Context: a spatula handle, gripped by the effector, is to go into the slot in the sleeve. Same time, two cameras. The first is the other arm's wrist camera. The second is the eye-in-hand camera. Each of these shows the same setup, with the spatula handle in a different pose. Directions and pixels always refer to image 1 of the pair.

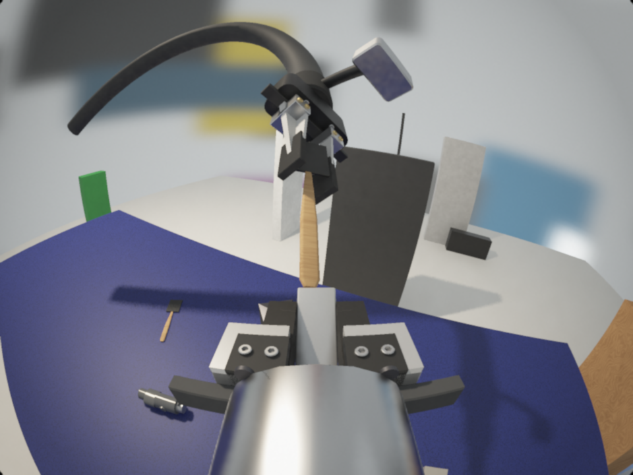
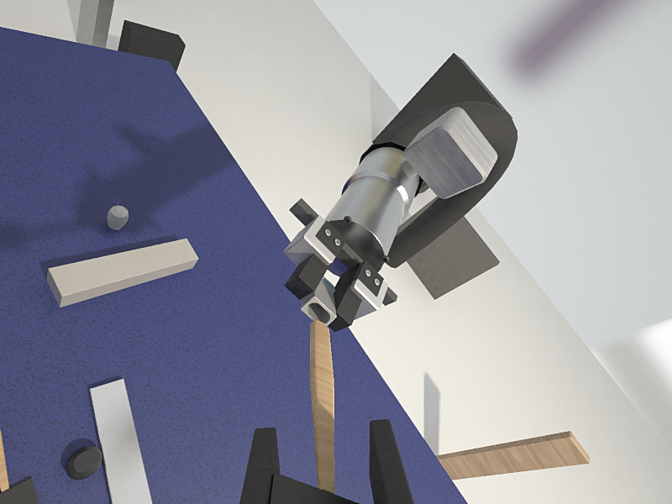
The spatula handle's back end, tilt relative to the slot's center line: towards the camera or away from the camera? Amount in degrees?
Away, 1°
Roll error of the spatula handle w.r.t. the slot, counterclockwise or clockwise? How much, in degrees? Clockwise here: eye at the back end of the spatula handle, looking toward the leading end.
Counterclockwise, 16°
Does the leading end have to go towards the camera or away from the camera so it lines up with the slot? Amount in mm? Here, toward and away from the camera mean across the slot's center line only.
Towards, 2.4 mm
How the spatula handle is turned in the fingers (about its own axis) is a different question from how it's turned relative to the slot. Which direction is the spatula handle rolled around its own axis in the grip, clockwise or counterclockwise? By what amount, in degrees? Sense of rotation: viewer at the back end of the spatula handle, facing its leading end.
Clockwise, 32°
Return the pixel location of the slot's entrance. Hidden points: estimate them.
(316, 292)

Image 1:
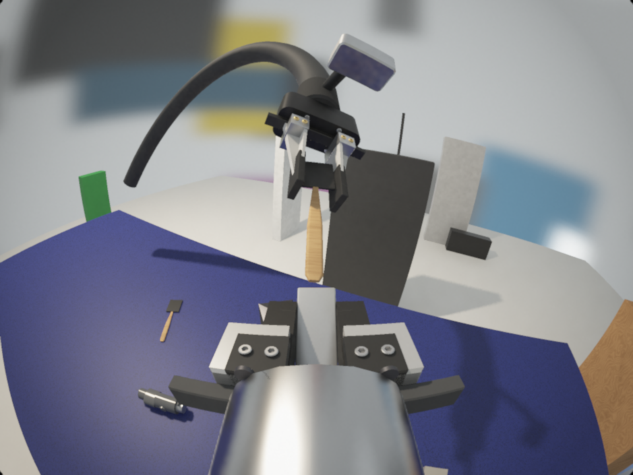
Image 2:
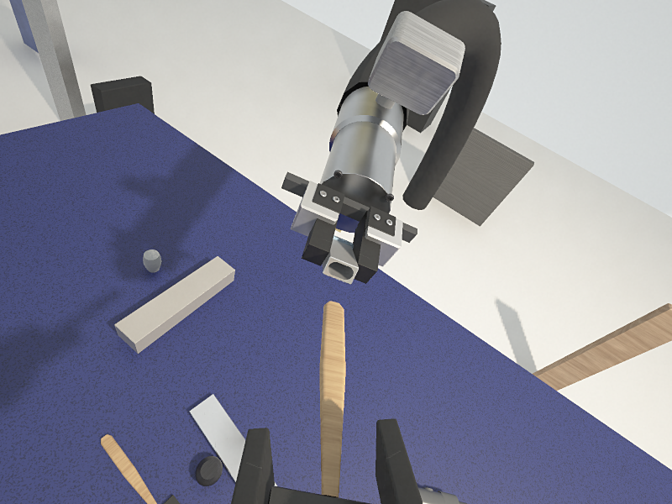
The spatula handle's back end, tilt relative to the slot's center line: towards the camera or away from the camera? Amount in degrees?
Away, 8°
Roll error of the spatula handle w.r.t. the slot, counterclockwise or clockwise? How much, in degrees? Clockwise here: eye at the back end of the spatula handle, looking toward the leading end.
Counterclockwise, 7°
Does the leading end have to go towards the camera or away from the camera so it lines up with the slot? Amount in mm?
Towards, 12.9 mm
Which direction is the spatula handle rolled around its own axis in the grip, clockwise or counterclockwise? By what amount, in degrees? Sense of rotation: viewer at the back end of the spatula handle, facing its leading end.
Clockwise, 18°
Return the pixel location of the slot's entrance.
(316, 292)

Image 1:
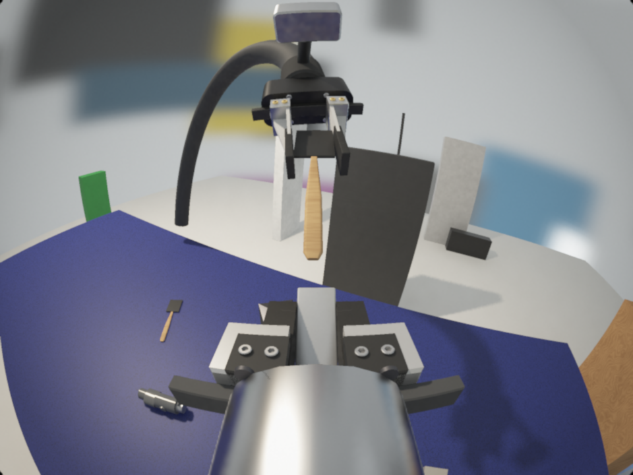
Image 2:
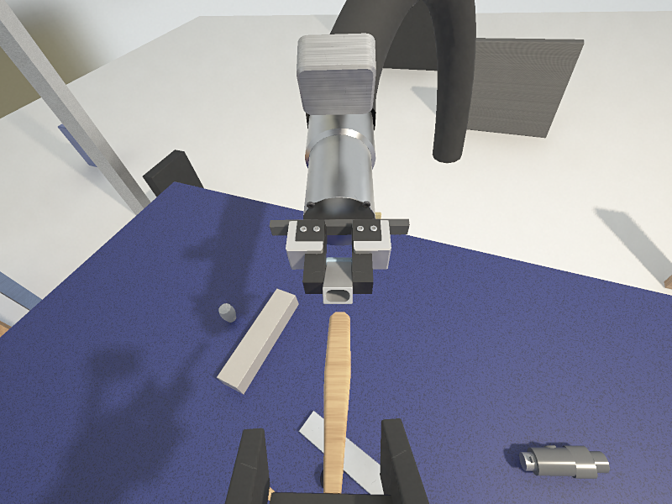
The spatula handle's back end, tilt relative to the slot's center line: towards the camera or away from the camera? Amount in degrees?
0°
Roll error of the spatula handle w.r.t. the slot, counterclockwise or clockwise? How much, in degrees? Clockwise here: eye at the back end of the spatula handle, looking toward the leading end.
0°
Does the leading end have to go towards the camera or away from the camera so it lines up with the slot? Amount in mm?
Towards, 0.5 mm
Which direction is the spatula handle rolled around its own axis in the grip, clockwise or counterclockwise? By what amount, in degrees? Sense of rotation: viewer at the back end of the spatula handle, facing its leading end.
0°
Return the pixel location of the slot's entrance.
(316, 292)
